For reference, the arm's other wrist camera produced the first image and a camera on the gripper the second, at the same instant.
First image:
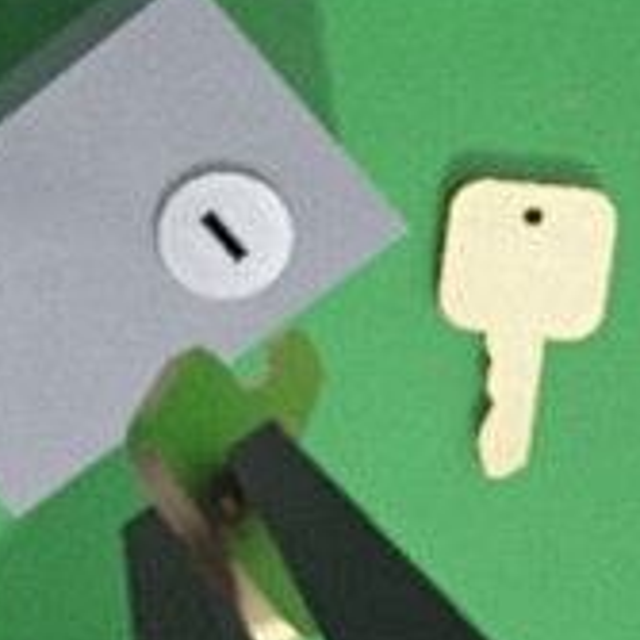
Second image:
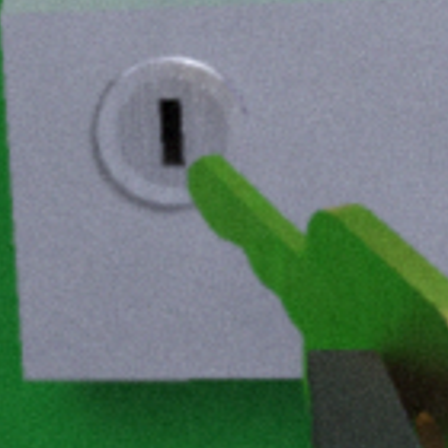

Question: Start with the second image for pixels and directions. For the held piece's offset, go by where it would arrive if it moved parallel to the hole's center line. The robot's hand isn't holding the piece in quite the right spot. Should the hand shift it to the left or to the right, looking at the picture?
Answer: It should shift it to the left.
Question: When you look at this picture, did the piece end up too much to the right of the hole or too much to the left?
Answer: right
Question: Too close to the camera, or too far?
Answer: Too close.
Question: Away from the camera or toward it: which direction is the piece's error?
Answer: Toward the camera.
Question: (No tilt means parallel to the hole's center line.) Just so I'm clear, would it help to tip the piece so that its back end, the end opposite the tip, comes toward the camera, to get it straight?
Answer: Yes
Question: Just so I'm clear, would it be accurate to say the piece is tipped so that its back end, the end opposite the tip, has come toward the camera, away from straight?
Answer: No
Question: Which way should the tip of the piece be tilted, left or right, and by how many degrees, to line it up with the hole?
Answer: Right, 20 degrees
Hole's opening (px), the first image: (224, 236)
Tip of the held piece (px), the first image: (299, 339)
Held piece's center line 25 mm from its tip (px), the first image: (261, 430)
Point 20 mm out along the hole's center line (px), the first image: (258, 278)
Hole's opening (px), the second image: (171, 132)
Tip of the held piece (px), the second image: (196, 177)
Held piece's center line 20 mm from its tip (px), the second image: (290, 273)
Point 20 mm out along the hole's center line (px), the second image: (182, 182)
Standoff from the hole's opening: 31.6 mm
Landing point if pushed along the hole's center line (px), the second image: (177, 99)
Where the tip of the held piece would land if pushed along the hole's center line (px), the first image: (238, 262)
